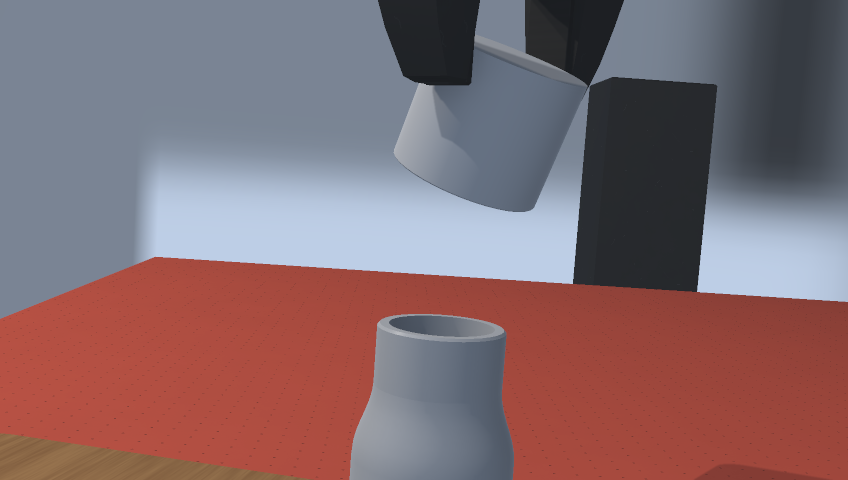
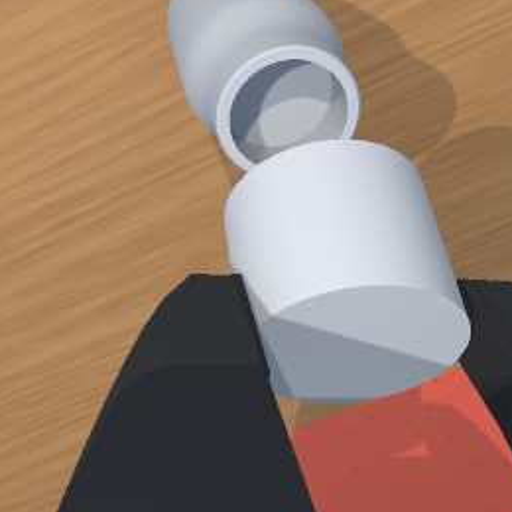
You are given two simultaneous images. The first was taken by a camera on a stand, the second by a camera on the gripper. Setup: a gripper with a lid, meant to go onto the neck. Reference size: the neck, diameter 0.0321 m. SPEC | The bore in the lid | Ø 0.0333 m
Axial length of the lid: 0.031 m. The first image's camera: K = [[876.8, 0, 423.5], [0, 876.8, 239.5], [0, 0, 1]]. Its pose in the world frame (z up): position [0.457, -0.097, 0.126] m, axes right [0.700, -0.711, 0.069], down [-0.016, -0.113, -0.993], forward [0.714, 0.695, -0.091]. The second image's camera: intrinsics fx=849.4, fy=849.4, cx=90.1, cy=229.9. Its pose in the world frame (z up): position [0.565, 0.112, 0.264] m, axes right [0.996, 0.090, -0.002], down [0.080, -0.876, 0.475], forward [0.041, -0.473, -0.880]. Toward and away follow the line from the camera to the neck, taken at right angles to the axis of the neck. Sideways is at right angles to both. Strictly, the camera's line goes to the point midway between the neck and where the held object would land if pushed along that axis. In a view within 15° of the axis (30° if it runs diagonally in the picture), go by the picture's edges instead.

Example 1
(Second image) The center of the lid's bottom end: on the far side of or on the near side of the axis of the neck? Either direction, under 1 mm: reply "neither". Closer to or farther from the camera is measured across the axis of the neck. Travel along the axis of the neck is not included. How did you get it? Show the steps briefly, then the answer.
The second image: leading end at (321, 207), neck at (288, 116)
The first image: leading end at (464, 178), neck at (442, 325)
Let g be the gap along the axis, d the offset away from the second image's camera, and s the offset to the right in the second image
s ≈ -2.9 mm
In the second image it looks 17.8 mm out along the axis: 0.41 g + 0.91 d + 0.02 s = 17.8
In the first image it looks 35.5 mm out along the axis: 0.98 g - 0.02 d + 0.18 s = 35.5
Solving: g = 36.8 mm, d = 3.0 mm
Answer: Far side

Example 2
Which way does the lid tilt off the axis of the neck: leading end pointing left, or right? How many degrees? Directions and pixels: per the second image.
Right, 11 degrees

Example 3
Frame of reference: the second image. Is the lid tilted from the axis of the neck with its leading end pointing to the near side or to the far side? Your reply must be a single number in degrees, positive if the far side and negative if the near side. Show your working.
Leading end at (321, 207)
30 mm back along its center line: (352, 345)
If it were straight, that would be at (367, 294)
The difference has a component of 48.4 px to the far side
At about 5.07 px/mm, that's 48.4 / 5.07 = 9.5 mm
Its rear end leans asin(9.5 / 30) = 18° that way, so its leading end points to the near side
Answer: -18

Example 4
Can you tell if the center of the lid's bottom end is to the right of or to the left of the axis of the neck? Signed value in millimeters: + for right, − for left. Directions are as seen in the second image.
-2.9
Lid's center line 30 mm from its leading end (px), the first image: (512, 59)
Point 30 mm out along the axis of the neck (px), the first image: (450, 204)
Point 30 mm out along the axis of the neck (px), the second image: (320, 172)
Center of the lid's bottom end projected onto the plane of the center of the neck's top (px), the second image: (282, 134)
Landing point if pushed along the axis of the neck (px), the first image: (453, 328)
